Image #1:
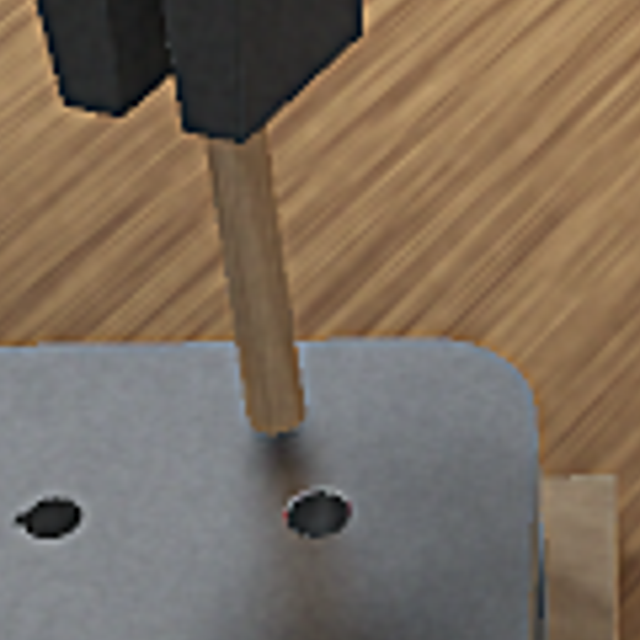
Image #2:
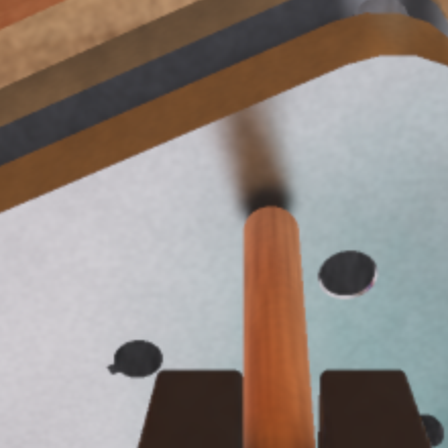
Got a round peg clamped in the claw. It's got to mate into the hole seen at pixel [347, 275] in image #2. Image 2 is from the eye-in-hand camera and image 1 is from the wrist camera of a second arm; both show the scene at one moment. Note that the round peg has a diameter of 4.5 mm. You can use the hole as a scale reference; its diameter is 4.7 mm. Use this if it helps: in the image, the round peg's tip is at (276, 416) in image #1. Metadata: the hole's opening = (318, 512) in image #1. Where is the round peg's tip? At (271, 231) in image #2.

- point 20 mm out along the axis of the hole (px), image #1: (288, 318)

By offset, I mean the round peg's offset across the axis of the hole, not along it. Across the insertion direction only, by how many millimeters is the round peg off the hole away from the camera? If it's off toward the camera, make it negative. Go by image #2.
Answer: -7.4 mm

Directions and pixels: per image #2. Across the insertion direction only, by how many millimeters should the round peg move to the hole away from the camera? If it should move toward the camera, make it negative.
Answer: +7.4 mm
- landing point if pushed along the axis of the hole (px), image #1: (279, 433)
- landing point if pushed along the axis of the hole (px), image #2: (268, 218)

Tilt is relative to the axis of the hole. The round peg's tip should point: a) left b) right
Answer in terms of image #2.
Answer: a

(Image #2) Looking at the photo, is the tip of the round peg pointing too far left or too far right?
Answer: It's pointing too far right.
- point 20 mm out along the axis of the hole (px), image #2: (387, 441)
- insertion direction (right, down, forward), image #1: [-0.01, 0.72, 0.70]
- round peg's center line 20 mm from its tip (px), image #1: (244, 193)
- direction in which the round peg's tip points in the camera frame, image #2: [0.00, -0.43, 0.90]
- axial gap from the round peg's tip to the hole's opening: 1.9 mm

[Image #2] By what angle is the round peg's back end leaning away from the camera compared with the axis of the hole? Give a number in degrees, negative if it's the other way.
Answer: -9

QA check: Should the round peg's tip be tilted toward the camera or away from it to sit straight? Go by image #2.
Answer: The tip should be tilted 9° toward the camera.

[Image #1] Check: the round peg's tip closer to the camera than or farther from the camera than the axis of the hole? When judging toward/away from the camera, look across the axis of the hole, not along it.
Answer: farther
